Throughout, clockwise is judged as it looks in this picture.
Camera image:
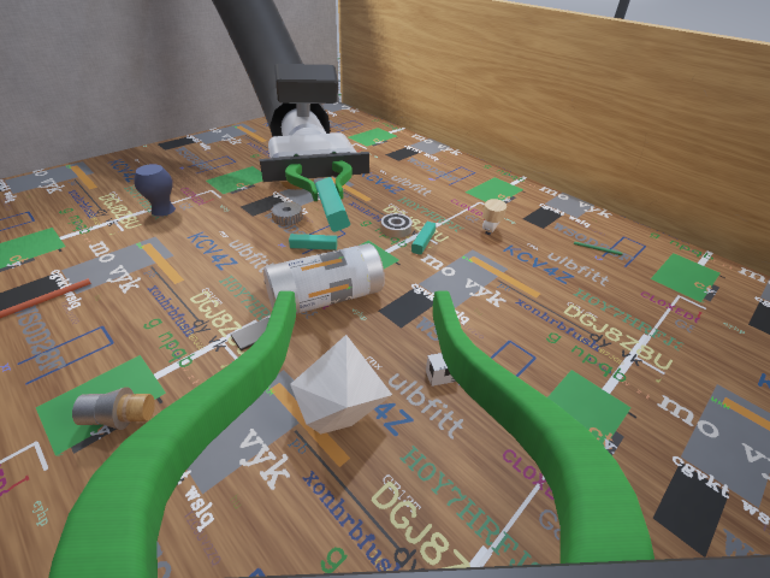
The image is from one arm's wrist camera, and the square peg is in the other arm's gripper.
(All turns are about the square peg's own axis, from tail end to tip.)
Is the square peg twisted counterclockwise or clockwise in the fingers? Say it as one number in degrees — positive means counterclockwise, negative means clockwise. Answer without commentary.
16.8

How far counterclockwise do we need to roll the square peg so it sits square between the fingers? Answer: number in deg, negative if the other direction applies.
-16.8
